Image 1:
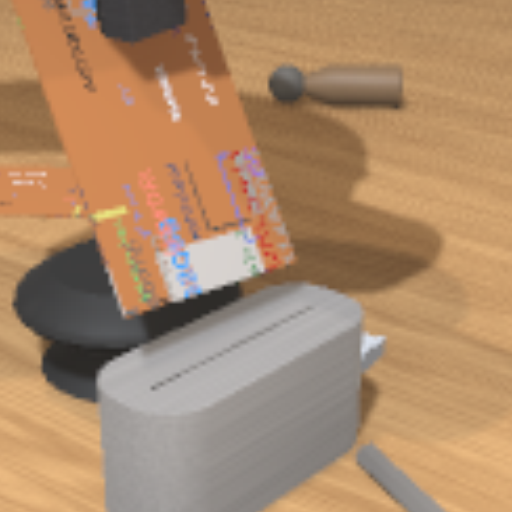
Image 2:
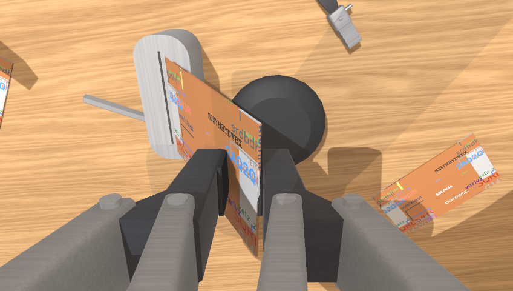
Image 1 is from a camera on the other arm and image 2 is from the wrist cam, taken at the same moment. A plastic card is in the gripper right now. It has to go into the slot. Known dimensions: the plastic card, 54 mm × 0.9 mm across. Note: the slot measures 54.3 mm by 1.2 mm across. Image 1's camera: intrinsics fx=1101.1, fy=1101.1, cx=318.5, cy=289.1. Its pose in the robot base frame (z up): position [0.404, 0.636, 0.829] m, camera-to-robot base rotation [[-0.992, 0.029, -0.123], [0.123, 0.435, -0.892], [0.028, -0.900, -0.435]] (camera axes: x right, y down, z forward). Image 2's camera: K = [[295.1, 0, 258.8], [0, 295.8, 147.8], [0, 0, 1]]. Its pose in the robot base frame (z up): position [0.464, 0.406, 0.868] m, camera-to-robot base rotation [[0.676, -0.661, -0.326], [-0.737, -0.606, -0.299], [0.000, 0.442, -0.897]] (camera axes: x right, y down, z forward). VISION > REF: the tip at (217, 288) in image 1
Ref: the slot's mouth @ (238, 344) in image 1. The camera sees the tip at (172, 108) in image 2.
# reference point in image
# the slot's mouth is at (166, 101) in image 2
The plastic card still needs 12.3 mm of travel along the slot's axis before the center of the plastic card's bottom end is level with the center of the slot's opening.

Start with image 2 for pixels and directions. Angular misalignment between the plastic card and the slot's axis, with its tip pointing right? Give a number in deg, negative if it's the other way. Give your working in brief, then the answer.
Tip at (172, 108)
50 mm back along its center line: (211, 150)
If it were straight, that would be at (137, 150)
The difference has a component of 67.8 px right
At about 2.54 px/mm, that's 67.8 / 2.54 = 26.7 mm
Its back end leans asin(26.7 / 50) = 32° that way, so its tip points left
So: -32
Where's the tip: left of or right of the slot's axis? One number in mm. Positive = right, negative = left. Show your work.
Tip at (172, 108), slot at (166, 101)
Gap along the axis ≈ 12.3 mm
Pushed straight in, it lands at (178, 101)
Its miss has a component of 12.0 px right
Scale that way ≈ 1.76 px/mm
Offset = 12.0 / 1.76 = 6.8 mm
So: 6.8
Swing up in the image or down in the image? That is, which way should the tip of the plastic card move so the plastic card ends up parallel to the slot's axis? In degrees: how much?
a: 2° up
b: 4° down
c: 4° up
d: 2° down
b
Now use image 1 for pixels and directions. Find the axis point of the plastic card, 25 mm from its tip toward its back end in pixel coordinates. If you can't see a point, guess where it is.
(180, 186)
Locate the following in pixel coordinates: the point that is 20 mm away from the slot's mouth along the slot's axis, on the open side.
(237, 266)
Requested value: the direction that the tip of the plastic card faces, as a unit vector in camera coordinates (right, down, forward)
[0.33, 0.94, 0.01]
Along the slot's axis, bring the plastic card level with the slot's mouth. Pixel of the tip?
(217, 335)
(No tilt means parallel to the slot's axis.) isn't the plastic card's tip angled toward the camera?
yes
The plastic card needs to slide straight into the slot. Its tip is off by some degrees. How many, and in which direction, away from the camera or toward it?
27 degrees, toward the camera.
